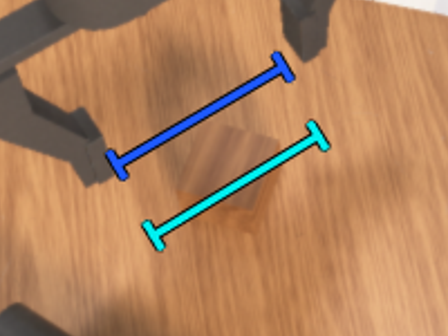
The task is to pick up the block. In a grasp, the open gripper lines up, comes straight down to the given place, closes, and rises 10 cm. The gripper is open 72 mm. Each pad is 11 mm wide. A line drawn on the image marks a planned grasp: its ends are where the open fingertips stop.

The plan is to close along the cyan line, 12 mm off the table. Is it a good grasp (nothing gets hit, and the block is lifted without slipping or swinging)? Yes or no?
Yes
